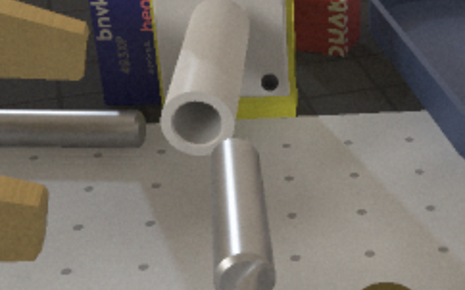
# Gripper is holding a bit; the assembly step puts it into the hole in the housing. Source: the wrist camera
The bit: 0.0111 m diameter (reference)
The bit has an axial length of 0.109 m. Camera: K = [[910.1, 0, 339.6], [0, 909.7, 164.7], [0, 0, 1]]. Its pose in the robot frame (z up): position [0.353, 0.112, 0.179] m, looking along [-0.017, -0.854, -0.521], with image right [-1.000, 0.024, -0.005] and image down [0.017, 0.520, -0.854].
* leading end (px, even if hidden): x=234, y=158
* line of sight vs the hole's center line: 29.6°
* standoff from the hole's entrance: 1.4 cm
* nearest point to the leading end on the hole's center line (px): x=190, y=154
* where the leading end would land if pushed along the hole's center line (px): x=239, y=128

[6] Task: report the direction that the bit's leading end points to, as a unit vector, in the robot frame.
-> [0.12, -0.99, -0.07]

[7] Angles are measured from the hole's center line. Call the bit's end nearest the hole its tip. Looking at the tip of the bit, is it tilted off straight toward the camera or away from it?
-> Away

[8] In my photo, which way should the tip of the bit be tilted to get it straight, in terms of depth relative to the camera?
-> Toward the camera

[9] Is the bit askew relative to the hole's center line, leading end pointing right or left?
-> left

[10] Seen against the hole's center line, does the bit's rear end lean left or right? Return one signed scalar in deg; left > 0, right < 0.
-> -5.5

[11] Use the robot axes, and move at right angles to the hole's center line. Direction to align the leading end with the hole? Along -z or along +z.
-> +z

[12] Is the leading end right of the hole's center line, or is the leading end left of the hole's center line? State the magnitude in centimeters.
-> right, 1.0 cm

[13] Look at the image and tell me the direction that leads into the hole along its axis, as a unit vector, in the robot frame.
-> [0.00, -1.00, 0.00]
